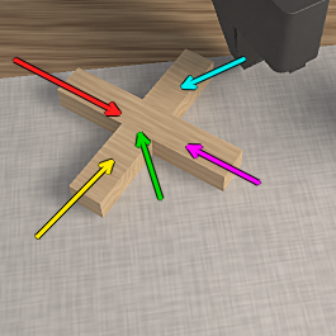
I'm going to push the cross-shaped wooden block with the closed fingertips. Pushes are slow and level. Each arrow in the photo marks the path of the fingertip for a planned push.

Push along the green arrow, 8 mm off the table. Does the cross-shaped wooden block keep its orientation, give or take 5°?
No.
